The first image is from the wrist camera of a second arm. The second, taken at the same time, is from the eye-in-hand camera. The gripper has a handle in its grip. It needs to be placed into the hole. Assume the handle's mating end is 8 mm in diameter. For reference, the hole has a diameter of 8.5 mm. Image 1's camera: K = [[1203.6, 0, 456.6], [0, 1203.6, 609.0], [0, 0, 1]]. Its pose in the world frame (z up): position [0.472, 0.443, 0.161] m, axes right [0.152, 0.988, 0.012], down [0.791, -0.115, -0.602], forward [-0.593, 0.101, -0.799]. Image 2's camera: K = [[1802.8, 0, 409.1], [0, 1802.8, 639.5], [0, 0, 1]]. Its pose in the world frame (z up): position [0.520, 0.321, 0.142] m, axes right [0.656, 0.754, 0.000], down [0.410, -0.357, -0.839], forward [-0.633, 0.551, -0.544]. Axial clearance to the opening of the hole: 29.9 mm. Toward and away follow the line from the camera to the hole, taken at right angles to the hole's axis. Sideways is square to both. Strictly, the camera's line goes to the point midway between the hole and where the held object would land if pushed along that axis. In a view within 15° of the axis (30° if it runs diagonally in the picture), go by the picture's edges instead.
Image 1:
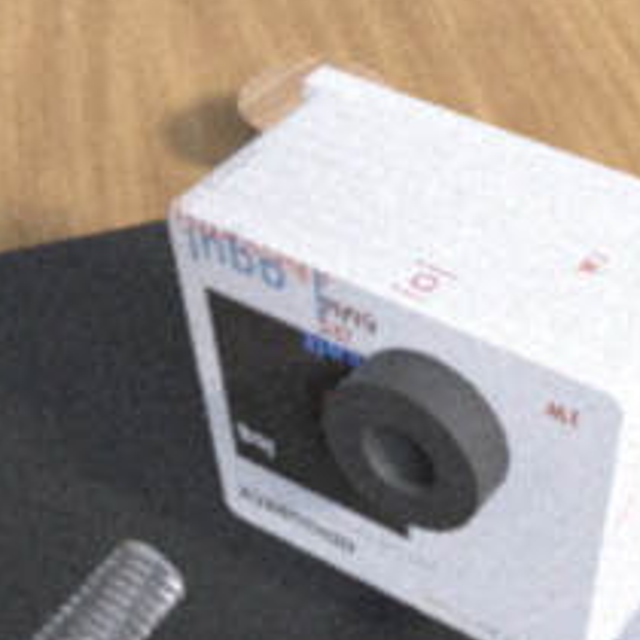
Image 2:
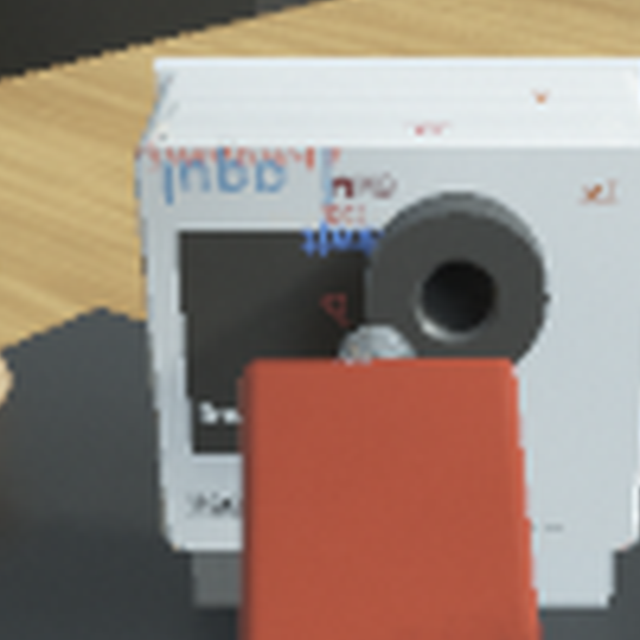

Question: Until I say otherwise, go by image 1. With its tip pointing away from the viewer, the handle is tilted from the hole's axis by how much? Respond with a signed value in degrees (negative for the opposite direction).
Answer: -1
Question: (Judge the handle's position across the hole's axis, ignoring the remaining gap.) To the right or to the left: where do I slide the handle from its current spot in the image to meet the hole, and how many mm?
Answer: To the right, 11 mm
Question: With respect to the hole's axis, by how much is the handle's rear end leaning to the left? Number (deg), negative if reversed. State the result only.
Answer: -3
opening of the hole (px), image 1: (399, 460)
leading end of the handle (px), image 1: (153, 568)
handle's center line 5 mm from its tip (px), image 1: (120, 604)
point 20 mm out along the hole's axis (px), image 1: (291, 577)
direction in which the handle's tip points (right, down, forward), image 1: [0.51, -0.71, 0.49]
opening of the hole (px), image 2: (456, 301)
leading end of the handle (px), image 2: (375, 361)
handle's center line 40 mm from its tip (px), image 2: (384, 587)
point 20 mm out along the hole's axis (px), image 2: (461, 374)
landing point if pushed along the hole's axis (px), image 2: (379, 251)
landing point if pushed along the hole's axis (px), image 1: (332, 391)
